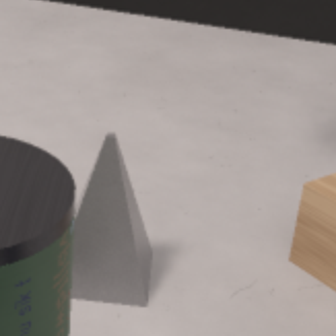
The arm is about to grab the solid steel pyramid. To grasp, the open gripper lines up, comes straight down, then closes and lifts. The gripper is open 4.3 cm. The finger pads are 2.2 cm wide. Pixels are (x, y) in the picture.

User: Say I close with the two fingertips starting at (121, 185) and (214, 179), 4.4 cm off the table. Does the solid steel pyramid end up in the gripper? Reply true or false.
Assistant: false
